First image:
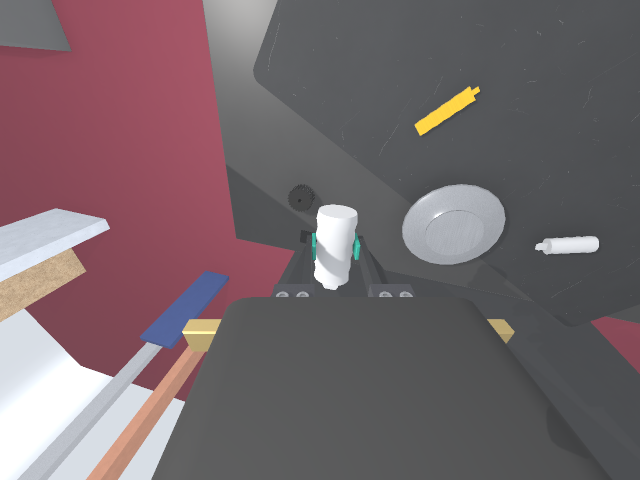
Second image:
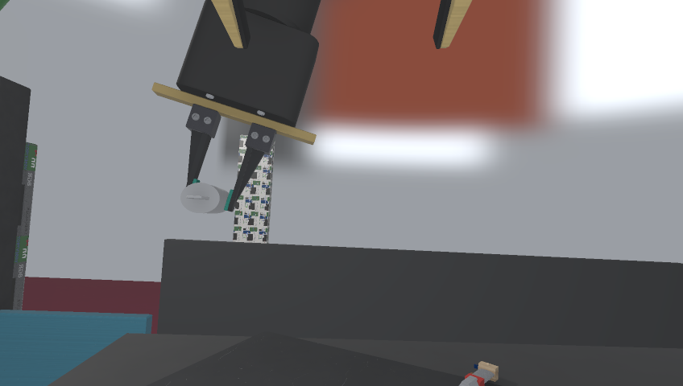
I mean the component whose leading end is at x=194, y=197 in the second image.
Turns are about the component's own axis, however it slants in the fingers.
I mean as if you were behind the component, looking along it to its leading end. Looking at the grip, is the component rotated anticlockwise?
No
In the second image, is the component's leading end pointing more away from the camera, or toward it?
Toward
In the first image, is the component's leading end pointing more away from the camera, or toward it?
Away
